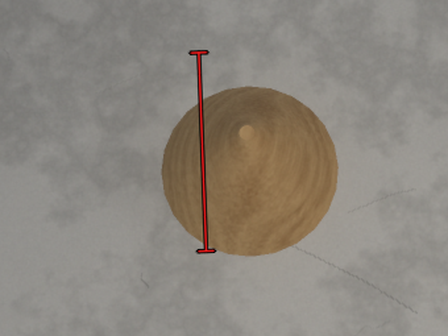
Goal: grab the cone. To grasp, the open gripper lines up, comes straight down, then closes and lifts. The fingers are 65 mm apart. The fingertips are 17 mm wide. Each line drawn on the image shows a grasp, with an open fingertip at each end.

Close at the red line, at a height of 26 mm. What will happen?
It slips out of the fingers as they lift.
